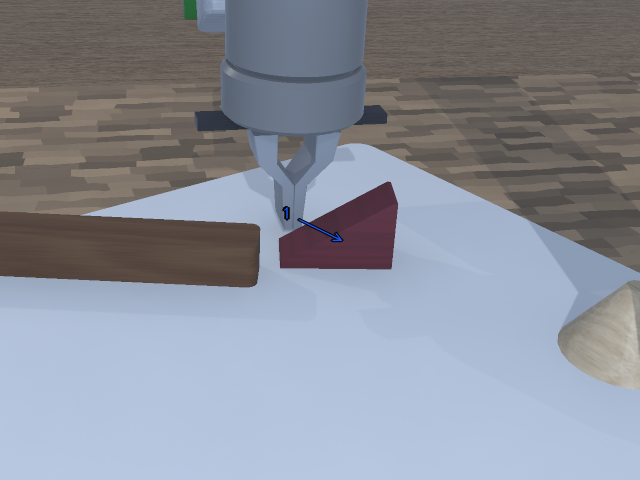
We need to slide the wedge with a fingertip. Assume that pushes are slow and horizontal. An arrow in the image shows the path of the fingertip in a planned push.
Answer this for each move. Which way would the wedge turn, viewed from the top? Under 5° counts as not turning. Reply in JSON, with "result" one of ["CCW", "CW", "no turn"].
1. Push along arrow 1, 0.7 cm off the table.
{"result": "CCW"}
